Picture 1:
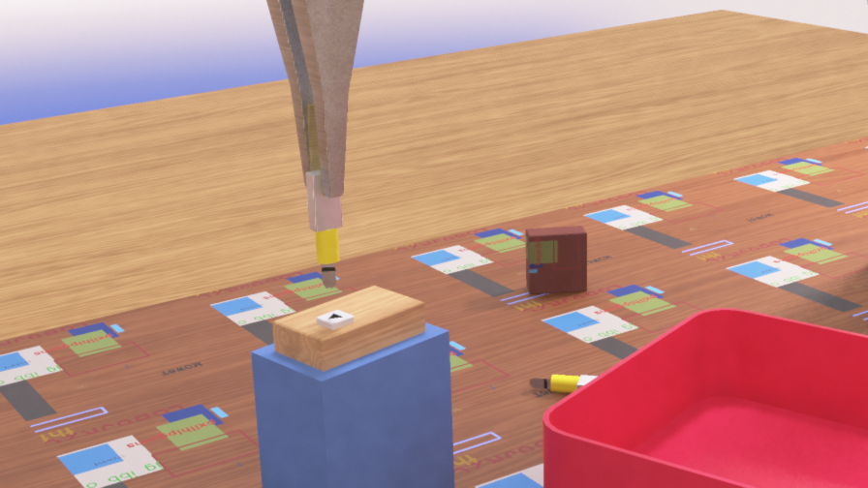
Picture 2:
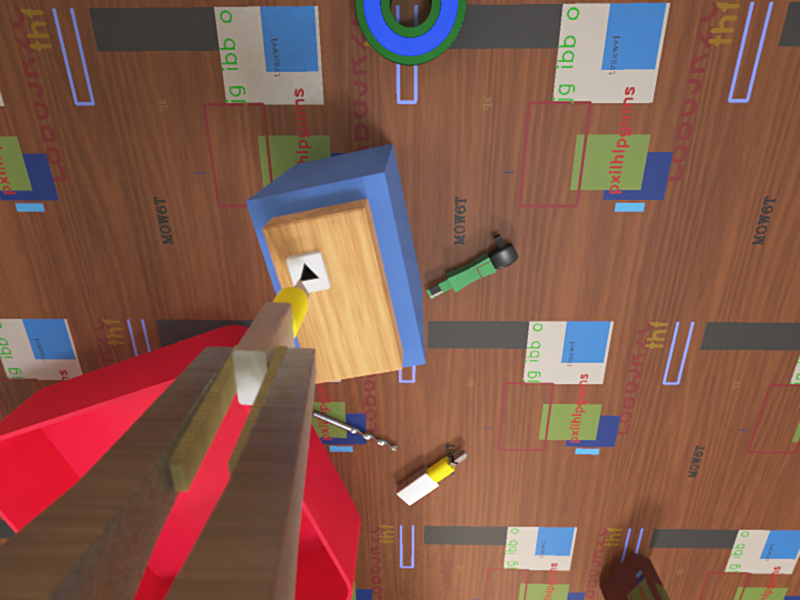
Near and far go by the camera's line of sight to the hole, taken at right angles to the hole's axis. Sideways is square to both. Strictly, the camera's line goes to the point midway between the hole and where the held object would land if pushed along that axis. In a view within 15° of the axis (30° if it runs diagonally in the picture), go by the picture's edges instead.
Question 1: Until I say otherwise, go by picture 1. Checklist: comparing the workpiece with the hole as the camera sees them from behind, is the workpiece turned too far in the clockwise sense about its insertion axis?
Yes
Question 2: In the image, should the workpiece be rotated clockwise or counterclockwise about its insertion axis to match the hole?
counterclockwise
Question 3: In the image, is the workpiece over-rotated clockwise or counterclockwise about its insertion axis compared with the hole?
clockwise
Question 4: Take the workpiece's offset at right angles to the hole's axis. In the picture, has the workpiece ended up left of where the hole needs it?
Yes
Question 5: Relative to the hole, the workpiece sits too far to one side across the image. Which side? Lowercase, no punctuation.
left
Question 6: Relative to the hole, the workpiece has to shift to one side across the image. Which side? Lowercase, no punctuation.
right
